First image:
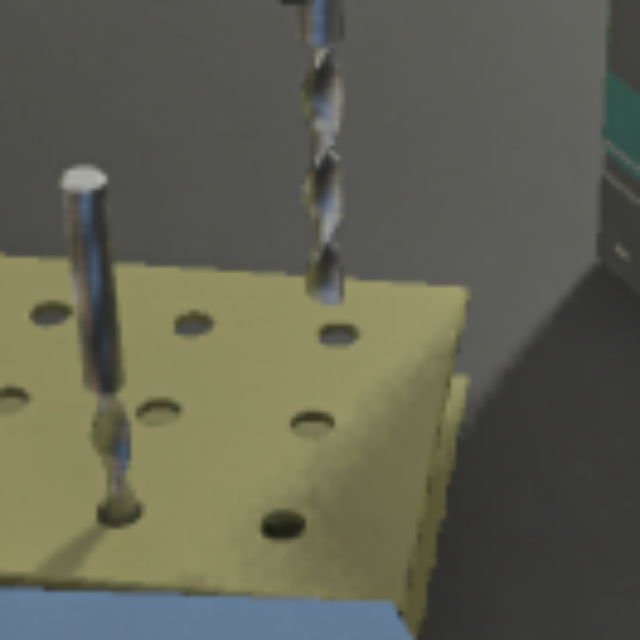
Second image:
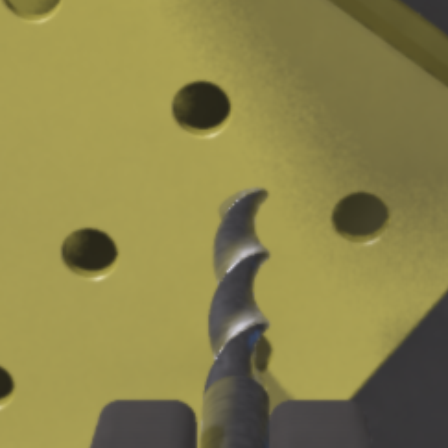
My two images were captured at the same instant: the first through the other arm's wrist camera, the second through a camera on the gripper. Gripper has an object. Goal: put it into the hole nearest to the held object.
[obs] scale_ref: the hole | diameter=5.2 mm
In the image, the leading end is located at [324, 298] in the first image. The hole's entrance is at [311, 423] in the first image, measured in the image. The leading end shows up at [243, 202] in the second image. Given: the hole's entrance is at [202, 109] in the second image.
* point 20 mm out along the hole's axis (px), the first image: [305, 278]
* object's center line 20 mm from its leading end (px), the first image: [322, 137]
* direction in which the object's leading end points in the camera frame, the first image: [-0.01, 0.83, 0.55]
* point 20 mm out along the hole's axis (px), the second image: [193, 208]
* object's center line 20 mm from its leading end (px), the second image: [239, 321]
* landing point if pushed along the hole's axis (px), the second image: [246, 106]
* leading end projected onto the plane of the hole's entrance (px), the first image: [330, 441]
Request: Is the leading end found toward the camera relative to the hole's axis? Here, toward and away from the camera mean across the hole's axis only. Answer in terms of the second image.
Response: yes
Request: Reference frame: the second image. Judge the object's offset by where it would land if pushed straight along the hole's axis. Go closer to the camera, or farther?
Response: Farther.
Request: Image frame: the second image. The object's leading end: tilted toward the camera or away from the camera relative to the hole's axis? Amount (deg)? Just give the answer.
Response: away, 1°
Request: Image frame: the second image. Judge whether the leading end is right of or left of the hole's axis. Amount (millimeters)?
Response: right, 3.9 mm
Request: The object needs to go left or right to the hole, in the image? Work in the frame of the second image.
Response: Left
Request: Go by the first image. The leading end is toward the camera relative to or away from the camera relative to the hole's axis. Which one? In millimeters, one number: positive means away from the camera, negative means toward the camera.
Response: -3.4
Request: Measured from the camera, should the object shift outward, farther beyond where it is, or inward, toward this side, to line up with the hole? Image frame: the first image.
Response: Outward
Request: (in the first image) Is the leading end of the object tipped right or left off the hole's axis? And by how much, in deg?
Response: left, 1°
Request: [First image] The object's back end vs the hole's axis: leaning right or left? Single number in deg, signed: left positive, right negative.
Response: -1
